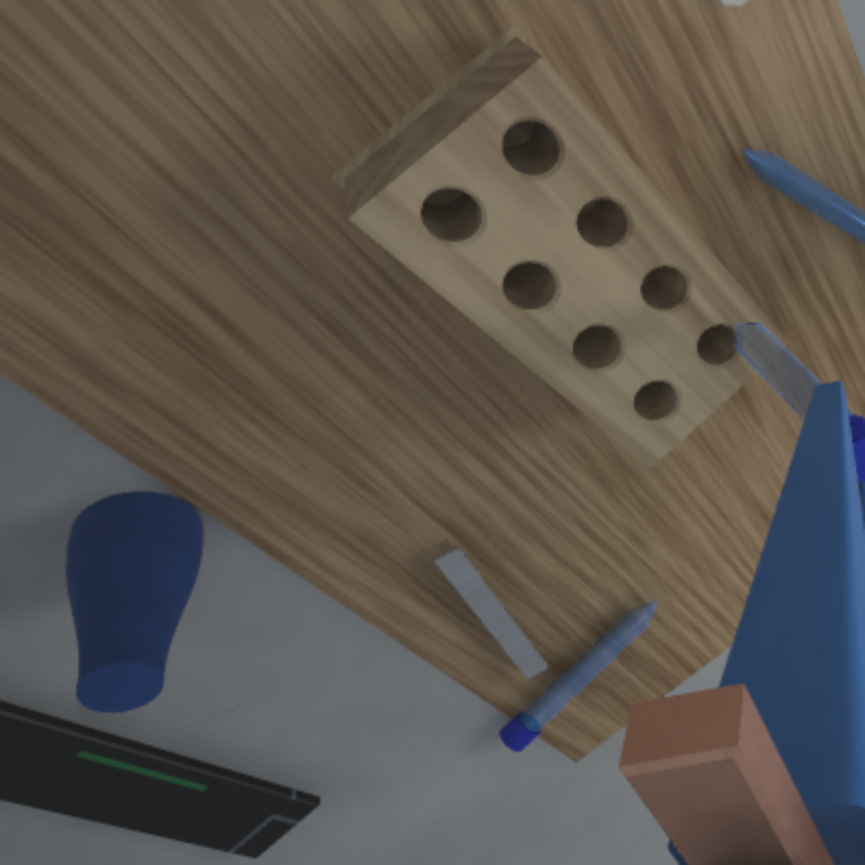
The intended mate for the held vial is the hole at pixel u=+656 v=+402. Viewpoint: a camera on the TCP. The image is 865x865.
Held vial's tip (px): (739, 327)
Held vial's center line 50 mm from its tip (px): (826, 415)
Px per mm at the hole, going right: 3.9
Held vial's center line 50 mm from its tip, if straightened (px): (826, 415)
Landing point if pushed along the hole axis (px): (720, 307)
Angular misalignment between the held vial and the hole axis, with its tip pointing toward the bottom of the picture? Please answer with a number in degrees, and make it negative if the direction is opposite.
0
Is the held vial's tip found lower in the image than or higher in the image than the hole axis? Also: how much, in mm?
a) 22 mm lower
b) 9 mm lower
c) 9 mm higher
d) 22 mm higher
d
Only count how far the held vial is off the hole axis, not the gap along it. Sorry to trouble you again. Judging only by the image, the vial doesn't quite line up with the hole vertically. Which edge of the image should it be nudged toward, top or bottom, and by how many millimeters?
Bottom, 22 mm
